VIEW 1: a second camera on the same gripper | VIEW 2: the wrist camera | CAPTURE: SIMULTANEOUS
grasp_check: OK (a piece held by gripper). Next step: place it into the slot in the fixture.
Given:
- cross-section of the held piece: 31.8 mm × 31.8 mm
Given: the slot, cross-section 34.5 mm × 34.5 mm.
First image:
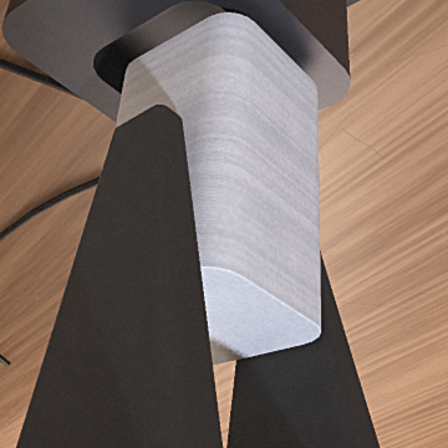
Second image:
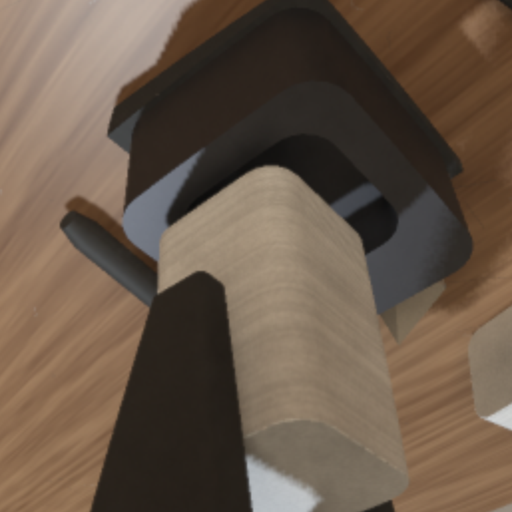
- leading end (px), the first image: [222, 83]
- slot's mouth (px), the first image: [193, 75]
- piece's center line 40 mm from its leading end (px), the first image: [207, 254]
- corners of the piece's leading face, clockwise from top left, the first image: [113, 70], [234, 1], [329, 96], [212, 148]
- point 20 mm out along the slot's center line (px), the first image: [184, 151]
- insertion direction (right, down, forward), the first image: [0.06, -0.83, 0.56]
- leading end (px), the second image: [261, 245]
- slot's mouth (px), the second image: [293, 222]
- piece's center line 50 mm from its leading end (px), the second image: [282, 472]
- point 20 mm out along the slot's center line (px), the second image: [303, 296]
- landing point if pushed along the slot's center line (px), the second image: [260, 232]
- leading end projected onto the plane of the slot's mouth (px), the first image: [223, 69]

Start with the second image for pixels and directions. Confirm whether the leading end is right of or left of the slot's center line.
left

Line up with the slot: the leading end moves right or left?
right

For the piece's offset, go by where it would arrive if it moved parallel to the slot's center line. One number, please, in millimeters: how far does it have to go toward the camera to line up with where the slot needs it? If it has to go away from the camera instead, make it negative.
+1.7 mm

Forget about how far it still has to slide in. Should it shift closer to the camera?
Yes

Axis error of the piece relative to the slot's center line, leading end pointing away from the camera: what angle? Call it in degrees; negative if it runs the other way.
-1.2

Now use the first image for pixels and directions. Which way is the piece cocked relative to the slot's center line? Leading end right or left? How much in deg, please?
right, 0.3°
